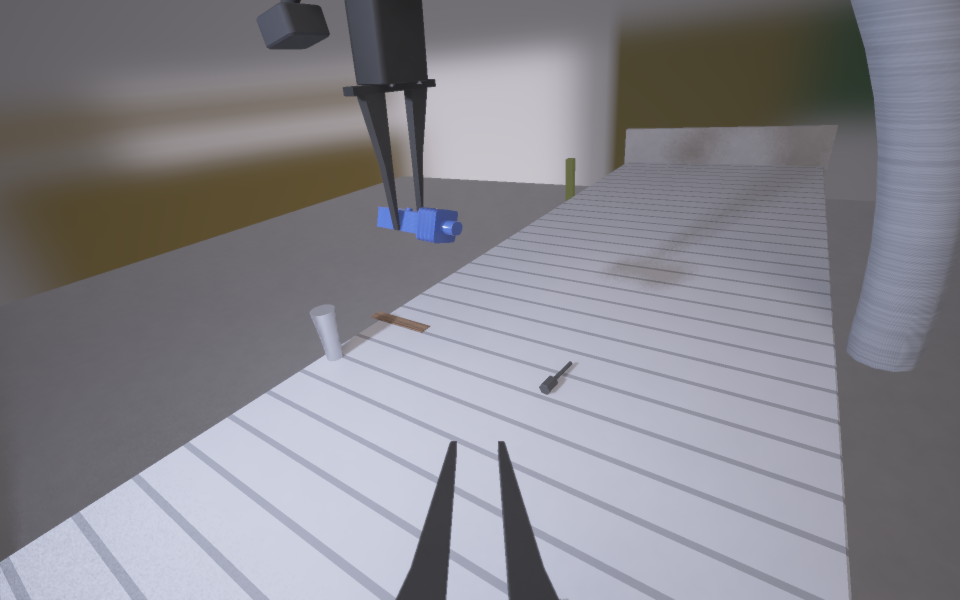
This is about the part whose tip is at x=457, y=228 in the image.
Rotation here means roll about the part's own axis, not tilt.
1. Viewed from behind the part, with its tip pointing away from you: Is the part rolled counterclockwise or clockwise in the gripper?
counterclockwise
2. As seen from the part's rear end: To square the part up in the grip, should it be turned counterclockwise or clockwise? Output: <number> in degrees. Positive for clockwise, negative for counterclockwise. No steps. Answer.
18
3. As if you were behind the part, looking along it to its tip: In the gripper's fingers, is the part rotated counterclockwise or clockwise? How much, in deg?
counterclockwise, 18 deg
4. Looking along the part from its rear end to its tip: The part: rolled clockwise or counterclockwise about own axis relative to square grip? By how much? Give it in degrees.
counterclockwise, 18 deg
